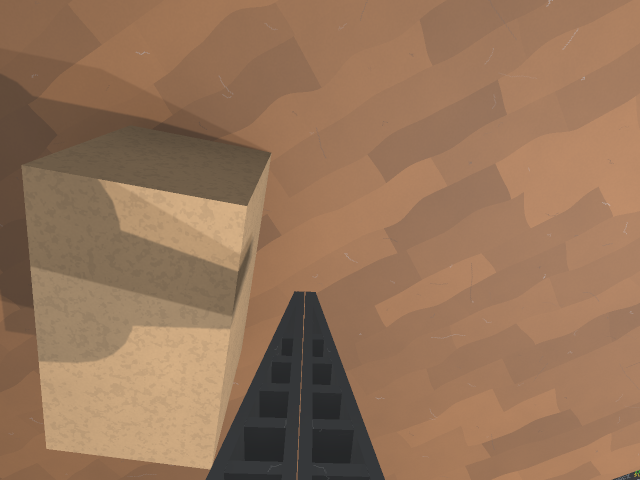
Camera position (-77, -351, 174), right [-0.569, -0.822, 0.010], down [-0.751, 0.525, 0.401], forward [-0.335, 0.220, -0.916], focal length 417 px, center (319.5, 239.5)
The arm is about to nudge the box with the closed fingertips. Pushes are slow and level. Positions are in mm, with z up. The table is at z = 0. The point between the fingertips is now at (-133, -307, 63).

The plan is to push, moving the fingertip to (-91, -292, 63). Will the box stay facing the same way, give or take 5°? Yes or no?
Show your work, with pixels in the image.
The push goes from (304, 306) to (176, 229).
In the image, it goes mostly left.
The center of mass is at (168, 288). Projected to the push's height, it's at (139, 333).
The push's line passes above the center of mass.
Pushing left, above the center of mass, turns it counterclockwise.
Answer: No

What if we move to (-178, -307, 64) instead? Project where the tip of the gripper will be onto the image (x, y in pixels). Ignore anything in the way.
(379, 397)

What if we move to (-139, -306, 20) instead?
(312, 260)

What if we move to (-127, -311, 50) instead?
(304, 265)

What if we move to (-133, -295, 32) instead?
(281, 277)
